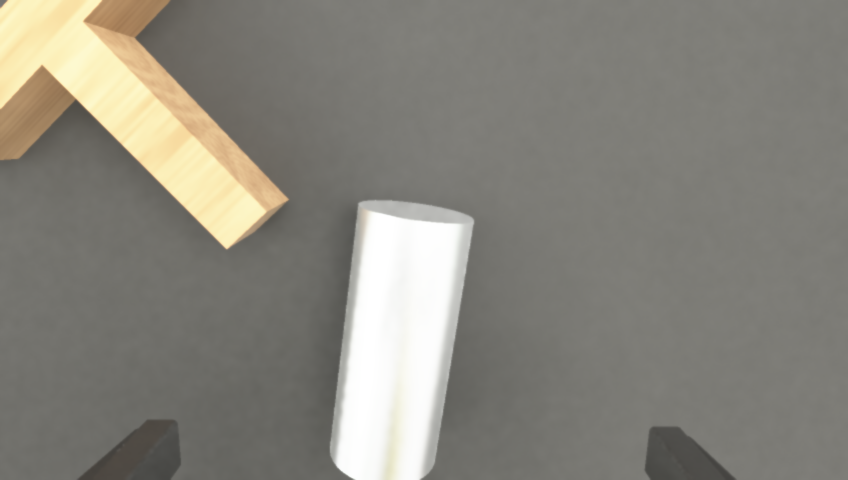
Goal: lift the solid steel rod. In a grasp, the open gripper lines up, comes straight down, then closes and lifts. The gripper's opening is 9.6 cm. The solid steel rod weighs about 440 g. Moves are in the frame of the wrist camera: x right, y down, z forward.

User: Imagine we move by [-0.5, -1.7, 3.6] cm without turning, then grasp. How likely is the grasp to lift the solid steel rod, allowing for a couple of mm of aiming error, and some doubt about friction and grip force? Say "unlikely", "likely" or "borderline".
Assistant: borderline

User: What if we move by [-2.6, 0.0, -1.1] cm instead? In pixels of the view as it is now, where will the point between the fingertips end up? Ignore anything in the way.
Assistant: [271, 468]

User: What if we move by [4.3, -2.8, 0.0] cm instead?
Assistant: [624, 312]
